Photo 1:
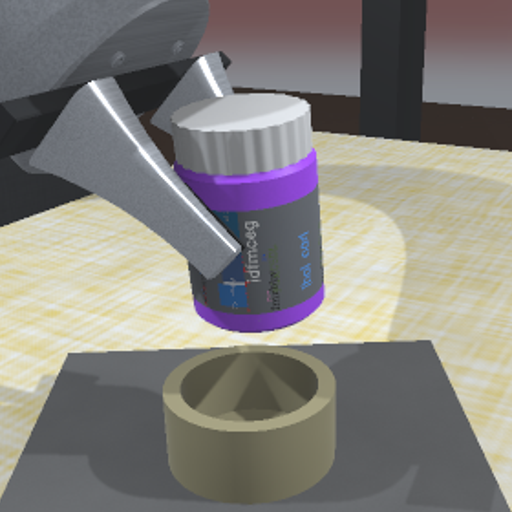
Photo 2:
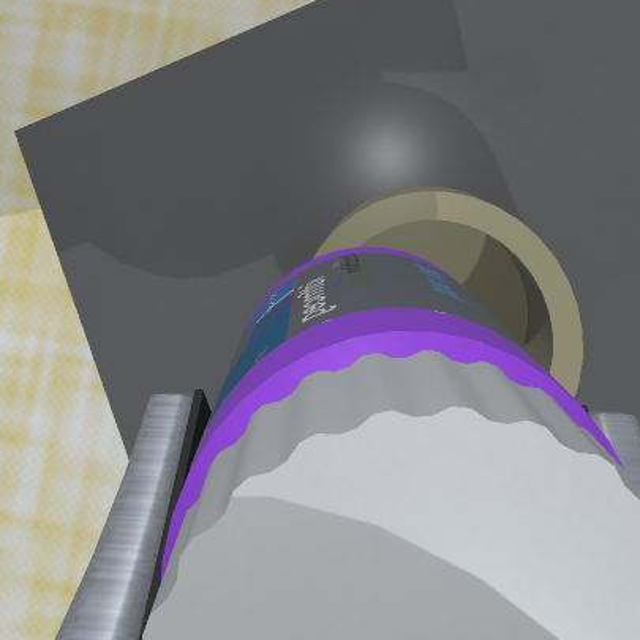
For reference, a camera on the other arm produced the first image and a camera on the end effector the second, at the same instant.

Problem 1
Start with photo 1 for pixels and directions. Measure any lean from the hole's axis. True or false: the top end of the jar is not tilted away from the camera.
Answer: True
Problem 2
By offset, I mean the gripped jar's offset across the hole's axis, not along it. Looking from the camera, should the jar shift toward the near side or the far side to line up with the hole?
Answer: Near side
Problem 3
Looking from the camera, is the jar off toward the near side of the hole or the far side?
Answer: Far side
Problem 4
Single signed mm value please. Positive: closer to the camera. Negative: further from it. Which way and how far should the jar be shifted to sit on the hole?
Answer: 11
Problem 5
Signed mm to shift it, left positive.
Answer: 4 mm
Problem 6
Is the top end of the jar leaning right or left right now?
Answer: Left
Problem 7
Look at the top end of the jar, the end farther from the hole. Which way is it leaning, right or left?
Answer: Left
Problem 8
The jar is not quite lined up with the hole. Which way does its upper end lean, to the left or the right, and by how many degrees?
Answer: To the left, 4°
